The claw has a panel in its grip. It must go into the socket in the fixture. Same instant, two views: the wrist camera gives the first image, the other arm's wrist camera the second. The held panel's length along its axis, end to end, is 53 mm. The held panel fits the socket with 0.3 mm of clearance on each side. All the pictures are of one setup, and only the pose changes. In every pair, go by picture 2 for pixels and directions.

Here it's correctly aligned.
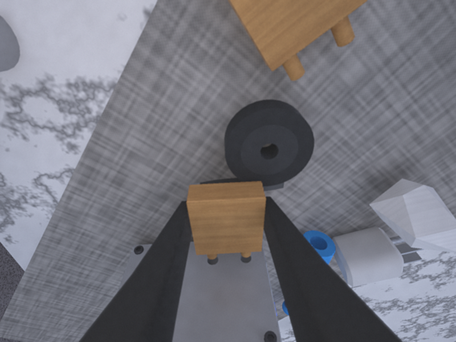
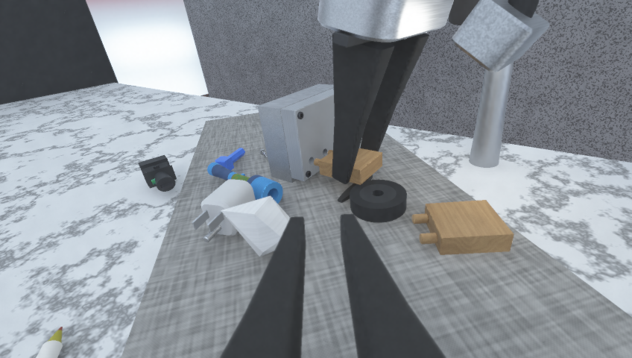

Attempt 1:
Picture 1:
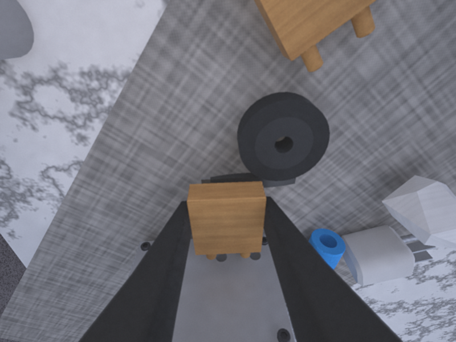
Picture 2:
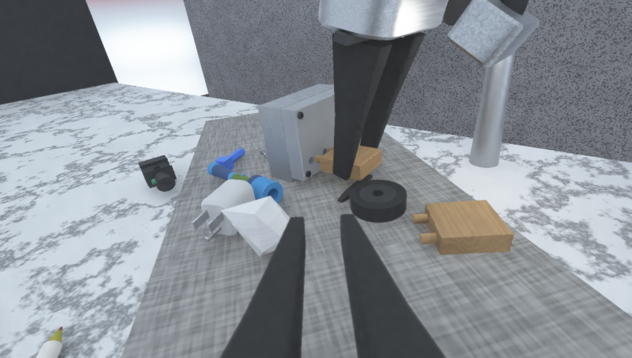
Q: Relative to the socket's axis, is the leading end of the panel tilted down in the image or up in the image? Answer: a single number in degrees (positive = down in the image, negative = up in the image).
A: 0
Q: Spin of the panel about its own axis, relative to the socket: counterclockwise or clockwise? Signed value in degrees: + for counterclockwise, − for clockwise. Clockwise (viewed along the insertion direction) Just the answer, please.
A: 0
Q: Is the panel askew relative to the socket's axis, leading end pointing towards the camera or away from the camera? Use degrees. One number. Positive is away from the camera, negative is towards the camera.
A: 0
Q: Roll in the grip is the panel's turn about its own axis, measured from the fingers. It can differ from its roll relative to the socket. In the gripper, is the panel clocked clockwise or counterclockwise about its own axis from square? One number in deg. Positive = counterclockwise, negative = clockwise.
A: 0
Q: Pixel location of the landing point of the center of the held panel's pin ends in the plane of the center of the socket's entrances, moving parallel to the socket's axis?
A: (322, 154)
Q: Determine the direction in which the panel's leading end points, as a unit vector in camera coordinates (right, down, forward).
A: [-0.80, -0.21, 0.56]

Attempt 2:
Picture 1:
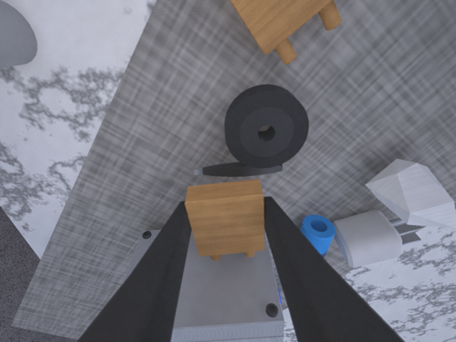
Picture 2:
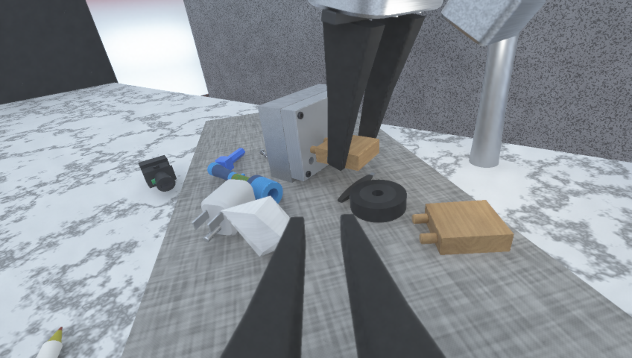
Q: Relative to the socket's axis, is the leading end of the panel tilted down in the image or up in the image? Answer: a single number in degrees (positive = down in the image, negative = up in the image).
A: 0
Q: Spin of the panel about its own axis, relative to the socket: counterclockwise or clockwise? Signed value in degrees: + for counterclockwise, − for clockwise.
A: 0
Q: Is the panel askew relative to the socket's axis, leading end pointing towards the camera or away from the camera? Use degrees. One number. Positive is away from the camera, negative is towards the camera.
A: -2
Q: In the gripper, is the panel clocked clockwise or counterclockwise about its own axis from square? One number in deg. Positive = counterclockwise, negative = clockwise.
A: 0
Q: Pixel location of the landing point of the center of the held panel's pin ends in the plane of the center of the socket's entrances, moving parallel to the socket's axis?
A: (317, 144)
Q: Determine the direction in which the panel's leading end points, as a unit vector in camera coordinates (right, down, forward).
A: [-0.82, -0.21, 0.53]

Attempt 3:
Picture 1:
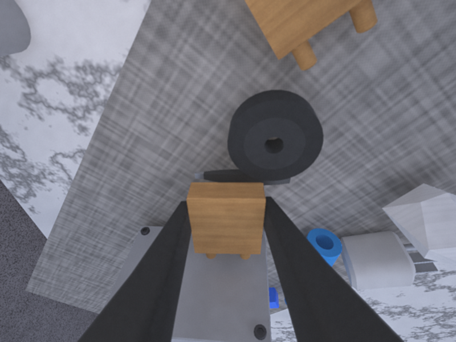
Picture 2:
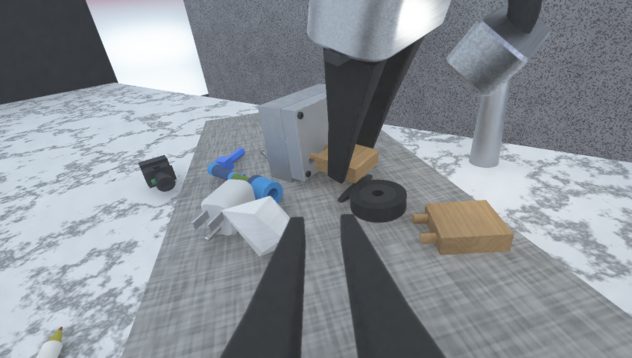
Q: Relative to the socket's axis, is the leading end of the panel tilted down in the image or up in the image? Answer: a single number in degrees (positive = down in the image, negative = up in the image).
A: -5
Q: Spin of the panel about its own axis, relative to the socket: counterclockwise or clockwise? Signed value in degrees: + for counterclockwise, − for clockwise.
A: 3
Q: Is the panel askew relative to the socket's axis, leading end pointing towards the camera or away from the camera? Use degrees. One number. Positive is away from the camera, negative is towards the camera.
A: -2
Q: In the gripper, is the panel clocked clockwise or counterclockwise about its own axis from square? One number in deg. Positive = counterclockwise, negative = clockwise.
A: -4
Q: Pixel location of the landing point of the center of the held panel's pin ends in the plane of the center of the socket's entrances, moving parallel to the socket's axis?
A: (318, 151)
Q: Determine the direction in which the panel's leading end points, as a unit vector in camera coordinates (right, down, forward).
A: [-0.80, -0.29, 0.53]

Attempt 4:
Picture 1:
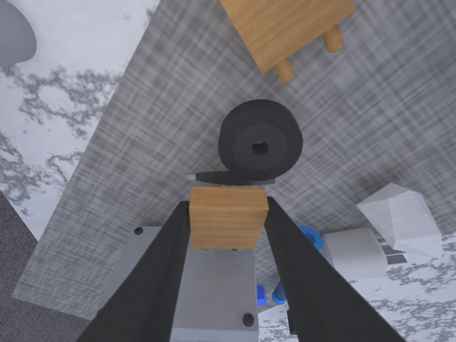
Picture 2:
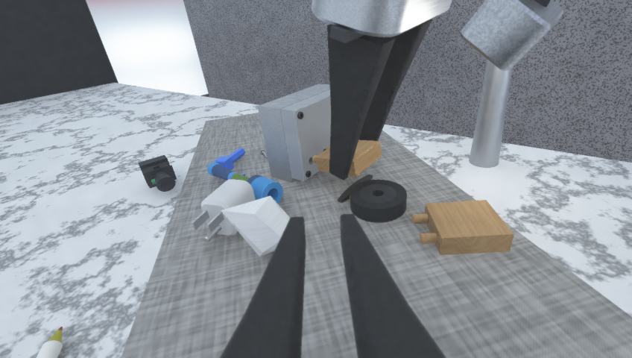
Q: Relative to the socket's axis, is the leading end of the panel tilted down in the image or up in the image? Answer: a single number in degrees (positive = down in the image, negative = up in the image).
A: 4
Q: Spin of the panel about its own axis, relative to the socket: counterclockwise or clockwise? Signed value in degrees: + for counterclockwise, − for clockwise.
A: 5
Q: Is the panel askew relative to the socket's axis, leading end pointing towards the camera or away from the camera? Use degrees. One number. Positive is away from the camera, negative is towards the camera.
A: 8
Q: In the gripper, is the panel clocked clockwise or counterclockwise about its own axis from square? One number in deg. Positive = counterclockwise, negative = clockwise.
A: -1
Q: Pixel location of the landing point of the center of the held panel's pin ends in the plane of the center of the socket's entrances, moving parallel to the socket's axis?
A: (316, 152)
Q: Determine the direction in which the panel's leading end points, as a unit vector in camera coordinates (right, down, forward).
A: [-0.73, -0.13, 0.68]

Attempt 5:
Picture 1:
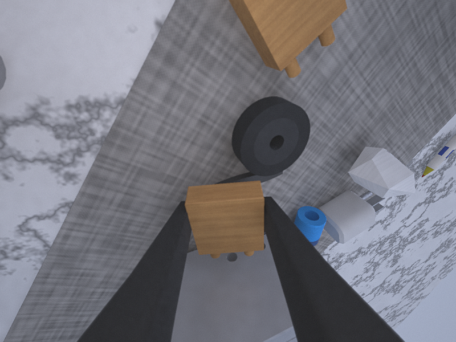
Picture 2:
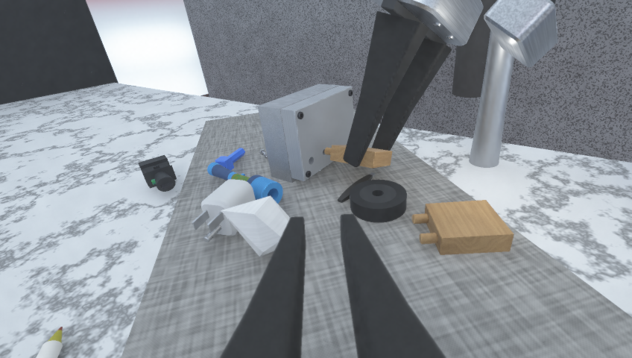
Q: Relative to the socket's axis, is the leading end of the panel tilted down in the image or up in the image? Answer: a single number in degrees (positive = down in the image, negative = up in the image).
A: 1
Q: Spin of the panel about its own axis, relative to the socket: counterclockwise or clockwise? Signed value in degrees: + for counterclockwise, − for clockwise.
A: -21
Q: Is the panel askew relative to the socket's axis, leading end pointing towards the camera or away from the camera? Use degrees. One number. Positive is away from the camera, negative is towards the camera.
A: -2
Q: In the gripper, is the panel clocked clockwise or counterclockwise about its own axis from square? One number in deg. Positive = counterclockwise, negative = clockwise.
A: -1
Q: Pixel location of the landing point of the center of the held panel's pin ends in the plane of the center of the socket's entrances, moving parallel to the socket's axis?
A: (325, 149)
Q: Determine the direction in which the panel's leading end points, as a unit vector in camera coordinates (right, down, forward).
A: [-0.83, -0.19, 0.53]
